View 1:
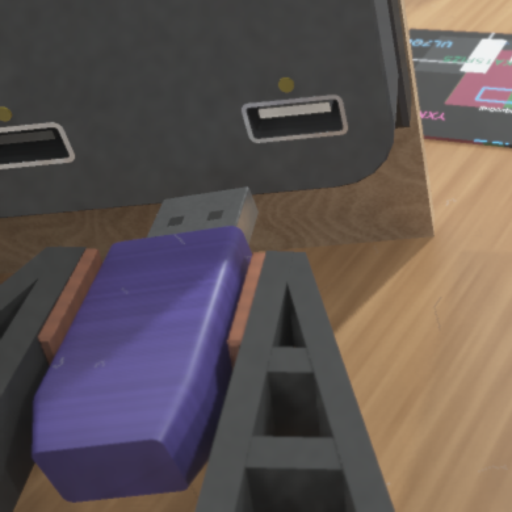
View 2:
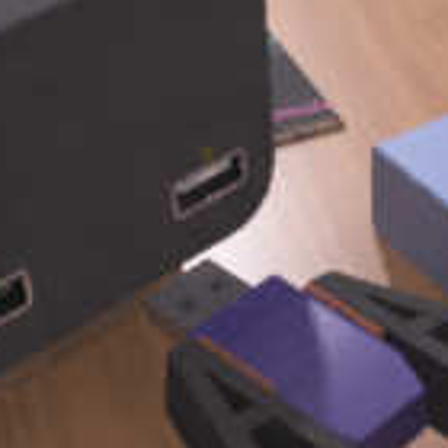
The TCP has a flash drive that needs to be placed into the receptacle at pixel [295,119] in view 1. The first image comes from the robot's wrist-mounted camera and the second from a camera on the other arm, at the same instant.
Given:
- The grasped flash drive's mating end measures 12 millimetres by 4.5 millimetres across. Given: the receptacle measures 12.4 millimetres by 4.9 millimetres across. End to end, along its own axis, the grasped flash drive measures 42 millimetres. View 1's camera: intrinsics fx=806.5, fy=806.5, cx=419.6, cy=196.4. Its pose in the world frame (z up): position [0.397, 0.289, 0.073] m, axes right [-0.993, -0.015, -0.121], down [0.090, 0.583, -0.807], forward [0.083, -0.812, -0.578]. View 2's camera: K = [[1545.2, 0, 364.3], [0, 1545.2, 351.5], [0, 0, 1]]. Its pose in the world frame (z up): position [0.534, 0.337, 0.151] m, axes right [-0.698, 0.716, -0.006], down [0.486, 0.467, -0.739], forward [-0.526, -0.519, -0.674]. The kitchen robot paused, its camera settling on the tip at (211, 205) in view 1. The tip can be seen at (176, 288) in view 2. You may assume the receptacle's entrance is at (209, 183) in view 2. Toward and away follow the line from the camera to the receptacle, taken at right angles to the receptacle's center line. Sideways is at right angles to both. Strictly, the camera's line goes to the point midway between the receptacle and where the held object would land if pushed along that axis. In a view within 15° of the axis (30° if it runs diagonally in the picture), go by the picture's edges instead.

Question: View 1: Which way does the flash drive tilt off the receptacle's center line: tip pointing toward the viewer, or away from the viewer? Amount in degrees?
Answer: 0 degrees
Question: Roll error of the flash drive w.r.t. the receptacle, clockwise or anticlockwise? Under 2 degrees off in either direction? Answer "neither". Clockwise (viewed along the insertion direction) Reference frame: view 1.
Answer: Anticlockwise
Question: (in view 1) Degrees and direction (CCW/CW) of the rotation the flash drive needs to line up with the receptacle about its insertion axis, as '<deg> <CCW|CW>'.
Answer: 4 CW
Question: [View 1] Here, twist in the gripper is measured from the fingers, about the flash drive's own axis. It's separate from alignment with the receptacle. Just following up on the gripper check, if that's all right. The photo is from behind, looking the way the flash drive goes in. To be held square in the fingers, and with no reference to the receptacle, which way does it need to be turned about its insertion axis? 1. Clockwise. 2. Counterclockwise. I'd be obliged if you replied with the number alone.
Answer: 1
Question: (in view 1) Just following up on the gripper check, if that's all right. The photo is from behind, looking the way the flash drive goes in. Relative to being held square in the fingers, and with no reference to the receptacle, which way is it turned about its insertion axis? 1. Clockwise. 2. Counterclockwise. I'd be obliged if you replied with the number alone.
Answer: 2
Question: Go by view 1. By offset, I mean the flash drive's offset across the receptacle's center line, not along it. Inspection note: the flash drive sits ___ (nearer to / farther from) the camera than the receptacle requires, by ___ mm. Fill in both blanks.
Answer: Farther from, 13.4 mm
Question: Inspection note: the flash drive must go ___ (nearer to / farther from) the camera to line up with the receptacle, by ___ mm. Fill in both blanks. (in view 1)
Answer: Nearer to, 13.4 mm
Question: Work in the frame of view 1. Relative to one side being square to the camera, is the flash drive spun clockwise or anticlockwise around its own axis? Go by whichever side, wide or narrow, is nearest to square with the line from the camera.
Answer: Anticlockwise
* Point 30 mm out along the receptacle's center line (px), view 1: (254, 266)
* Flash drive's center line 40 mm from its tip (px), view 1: (116, 458)
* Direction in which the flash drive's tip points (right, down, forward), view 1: [0.01, -0.59, 0.81]
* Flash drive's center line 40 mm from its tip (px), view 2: (384, 430)
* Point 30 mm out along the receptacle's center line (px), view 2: (360, 276)
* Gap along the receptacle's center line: 6.1 mm
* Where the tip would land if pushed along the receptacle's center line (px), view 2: (148, 269)
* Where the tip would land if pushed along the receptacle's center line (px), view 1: (221, 179)
